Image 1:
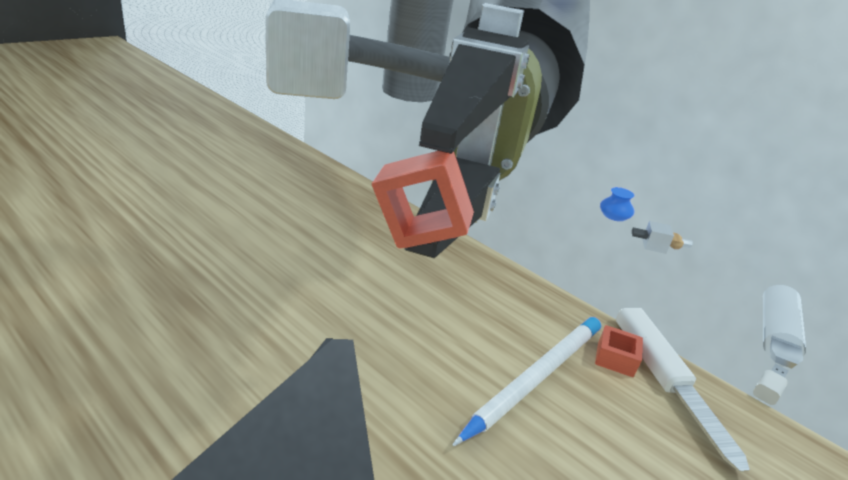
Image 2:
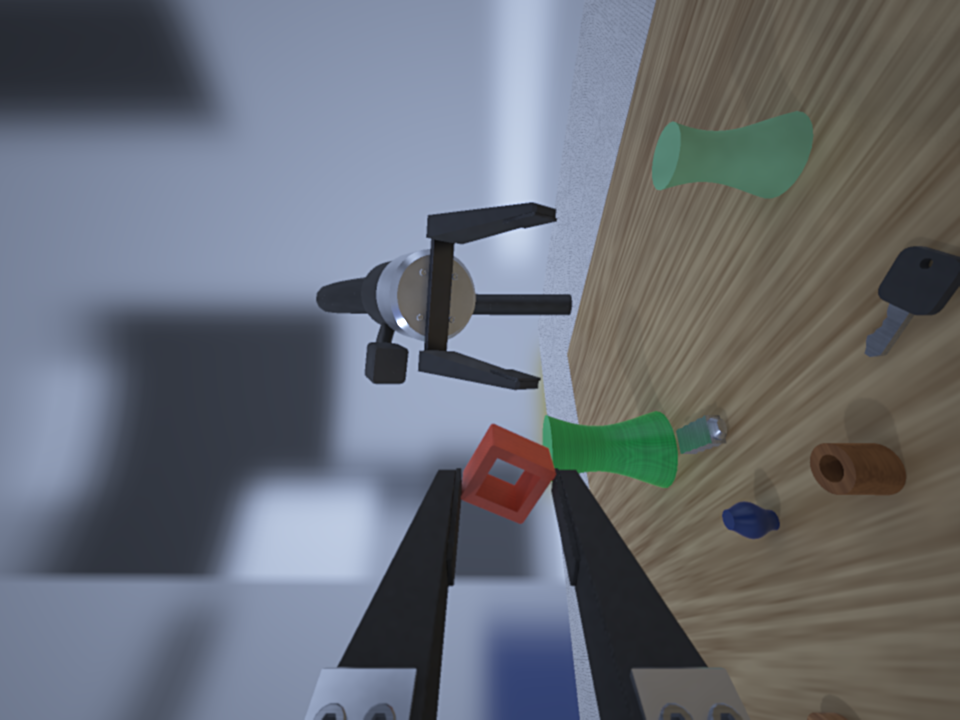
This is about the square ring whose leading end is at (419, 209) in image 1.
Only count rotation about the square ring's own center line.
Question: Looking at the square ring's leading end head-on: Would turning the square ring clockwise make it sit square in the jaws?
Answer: yes
